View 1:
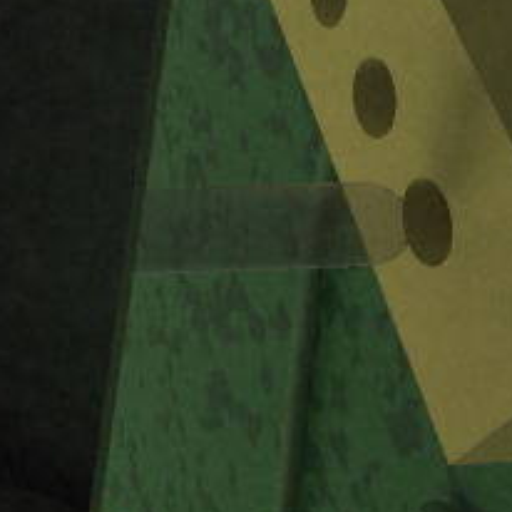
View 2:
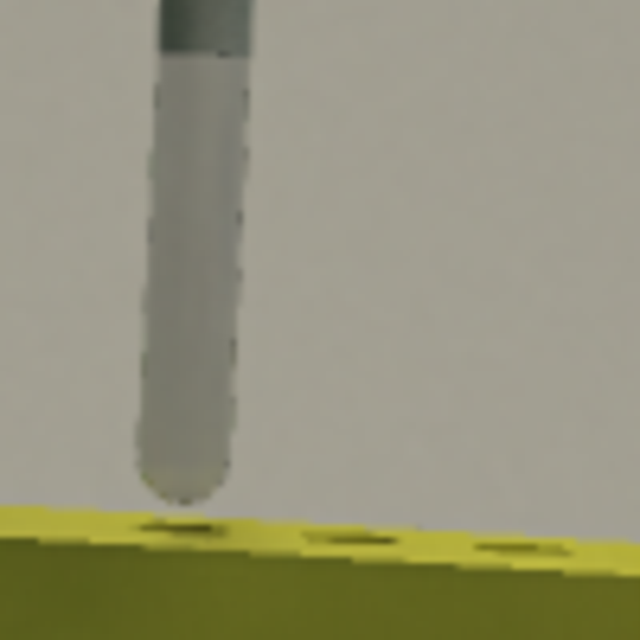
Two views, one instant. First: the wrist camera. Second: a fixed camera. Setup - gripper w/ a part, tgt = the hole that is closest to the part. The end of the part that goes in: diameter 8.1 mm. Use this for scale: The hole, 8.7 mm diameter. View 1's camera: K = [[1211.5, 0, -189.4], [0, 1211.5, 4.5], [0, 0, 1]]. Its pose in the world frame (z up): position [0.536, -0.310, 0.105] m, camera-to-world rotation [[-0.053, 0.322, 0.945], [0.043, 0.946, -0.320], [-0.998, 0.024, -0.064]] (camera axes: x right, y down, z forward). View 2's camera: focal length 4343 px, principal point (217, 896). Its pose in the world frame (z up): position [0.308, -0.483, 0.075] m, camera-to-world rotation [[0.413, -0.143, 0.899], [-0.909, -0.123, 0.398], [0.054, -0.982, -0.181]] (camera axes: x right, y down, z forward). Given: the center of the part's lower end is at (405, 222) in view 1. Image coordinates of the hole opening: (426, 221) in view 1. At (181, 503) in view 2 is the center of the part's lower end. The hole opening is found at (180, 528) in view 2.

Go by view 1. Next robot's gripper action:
It's lined up and straight, so guide it straight in.

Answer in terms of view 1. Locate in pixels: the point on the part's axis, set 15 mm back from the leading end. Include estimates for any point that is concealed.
(257, 227)

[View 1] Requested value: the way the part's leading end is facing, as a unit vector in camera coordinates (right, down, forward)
[1.00, -0.02, 0.07]

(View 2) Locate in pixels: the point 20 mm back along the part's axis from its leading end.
(193, 271)

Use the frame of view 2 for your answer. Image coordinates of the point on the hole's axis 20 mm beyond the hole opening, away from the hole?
(192, 297)

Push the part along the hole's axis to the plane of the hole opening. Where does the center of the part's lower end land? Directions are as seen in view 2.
(180, 528)

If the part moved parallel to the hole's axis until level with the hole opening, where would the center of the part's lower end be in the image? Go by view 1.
(427, 221)
